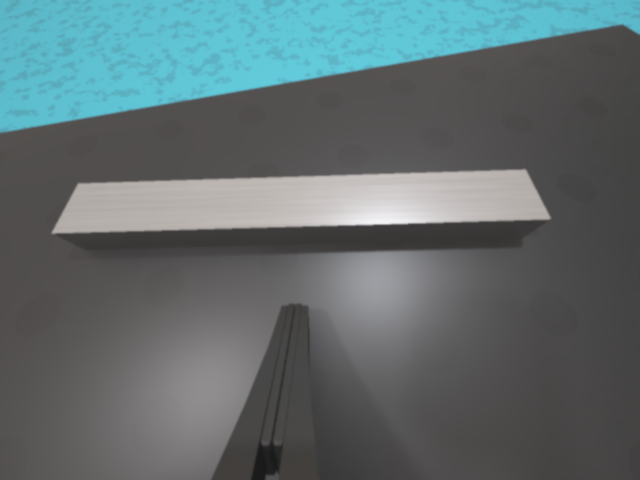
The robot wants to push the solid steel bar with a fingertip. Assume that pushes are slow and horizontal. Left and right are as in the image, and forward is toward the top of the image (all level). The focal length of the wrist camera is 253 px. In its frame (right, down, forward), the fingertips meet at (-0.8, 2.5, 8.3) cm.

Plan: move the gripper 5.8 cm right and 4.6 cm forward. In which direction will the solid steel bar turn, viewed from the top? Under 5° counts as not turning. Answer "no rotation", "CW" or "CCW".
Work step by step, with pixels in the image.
The push goes from (296, 316) to (444, 200).
In the image, it goes mostly right.
The center of mass is at (300, 210).
The push's line passes below the center of mass.
Pushing right, below the center of mass, turns it counterclockwise.
Answer: CCW
